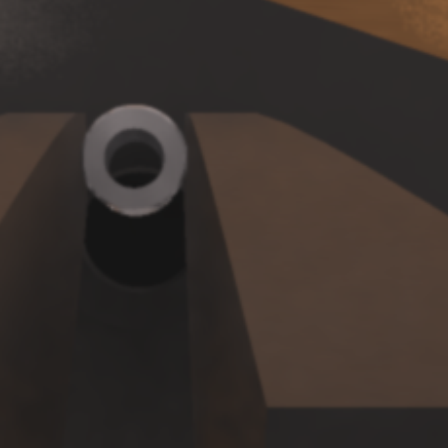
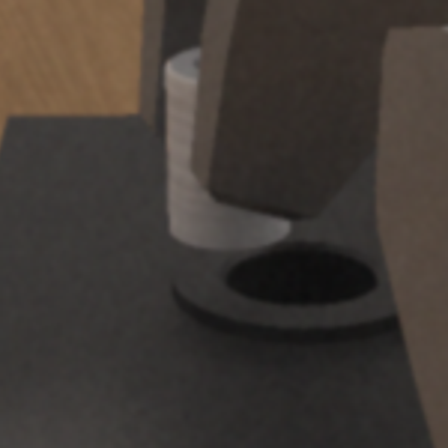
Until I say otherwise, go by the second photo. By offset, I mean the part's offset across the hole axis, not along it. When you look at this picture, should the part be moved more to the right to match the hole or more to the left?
right

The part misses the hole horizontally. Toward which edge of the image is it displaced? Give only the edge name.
left

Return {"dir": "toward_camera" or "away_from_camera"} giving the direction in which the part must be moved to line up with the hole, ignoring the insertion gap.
{"dir": "away_from_camera"}

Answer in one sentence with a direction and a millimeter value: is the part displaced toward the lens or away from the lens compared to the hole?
It is displaced 3 mm toward the lens.
